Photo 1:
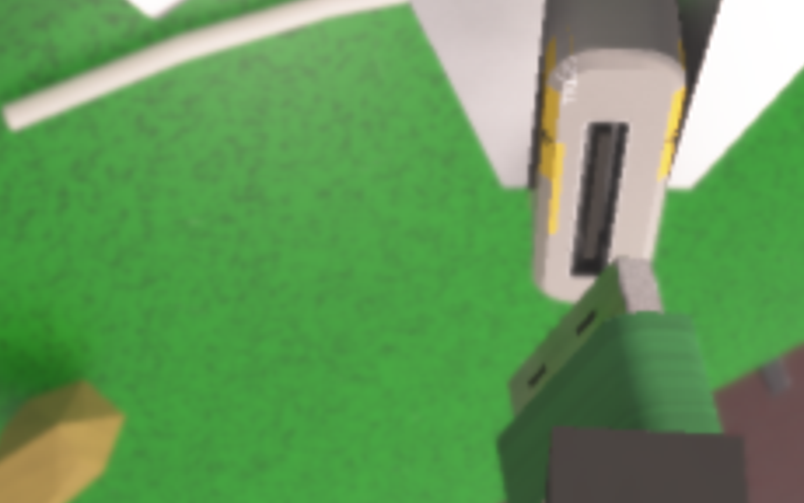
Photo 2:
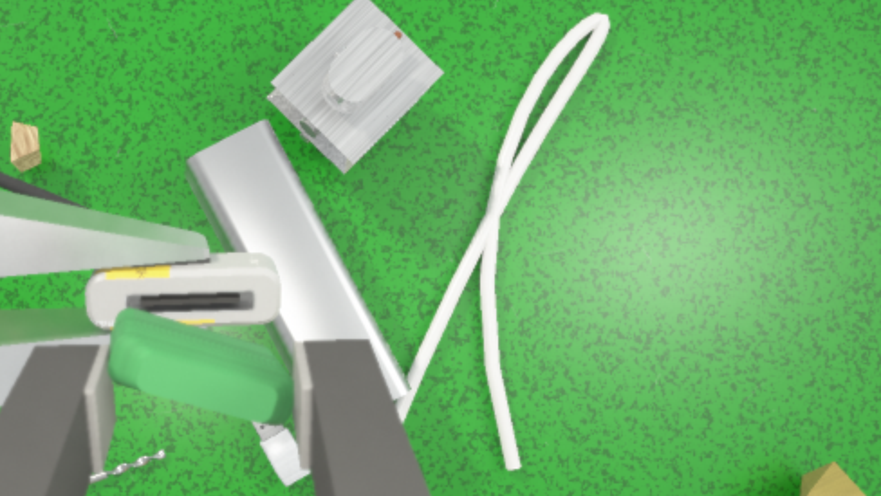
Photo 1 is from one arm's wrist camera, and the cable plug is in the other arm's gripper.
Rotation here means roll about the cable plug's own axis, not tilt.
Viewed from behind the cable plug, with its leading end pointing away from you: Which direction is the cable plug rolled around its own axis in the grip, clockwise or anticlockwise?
Clockwise

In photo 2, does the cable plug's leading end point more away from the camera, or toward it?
Away

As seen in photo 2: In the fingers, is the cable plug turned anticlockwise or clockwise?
Clockwise

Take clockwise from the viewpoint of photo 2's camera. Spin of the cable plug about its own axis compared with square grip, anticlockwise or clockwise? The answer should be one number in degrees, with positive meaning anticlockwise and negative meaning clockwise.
-19

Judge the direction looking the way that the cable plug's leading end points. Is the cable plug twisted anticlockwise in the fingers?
No

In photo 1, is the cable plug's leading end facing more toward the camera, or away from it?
Away
